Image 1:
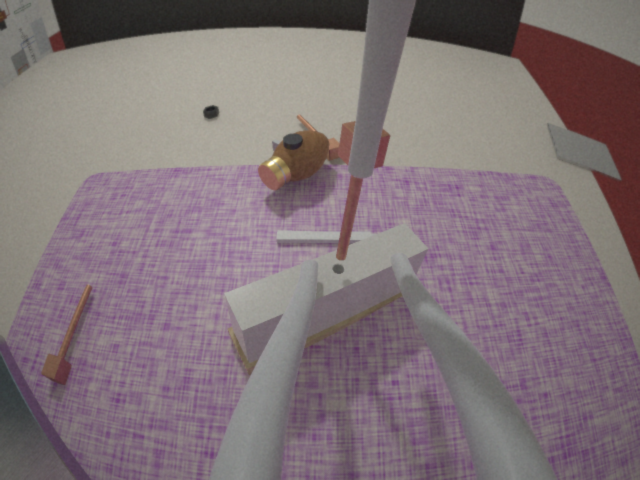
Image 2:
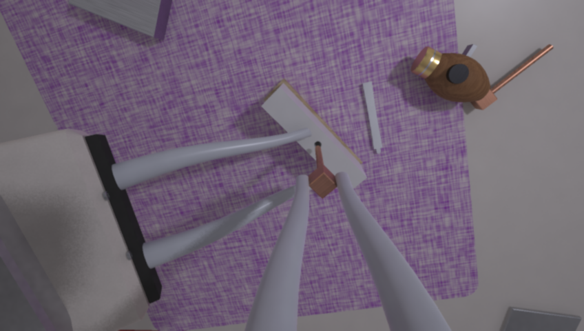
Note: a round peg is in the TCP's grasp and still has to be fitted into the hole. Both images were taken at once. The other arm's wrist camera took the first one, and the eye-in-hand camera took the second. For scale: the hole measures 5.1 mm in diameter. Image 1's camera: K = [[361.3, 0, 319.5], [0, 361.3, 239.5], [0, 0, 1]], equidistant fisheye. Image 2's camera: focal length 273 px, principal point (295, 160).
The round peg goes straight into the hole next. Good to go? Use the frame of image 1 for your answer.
Yes. It's lined up and straight, so guide it straight in.
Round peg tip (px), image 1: (341, 256)
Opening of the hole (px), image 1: (338, 268)
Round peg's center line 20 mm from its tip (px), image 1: (348, 222)
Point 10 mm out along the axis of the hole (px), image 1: (341, 253)
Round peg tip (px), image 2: (317, 148)
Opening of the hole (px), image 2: (317, 144)
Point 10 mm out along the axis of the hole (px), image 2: (318, 149)
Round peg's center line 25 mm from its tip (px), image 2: (319, 161)
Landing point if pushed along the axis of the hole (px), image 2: (317, 144)
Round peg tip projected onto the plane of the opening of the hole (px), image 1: (338, 269)
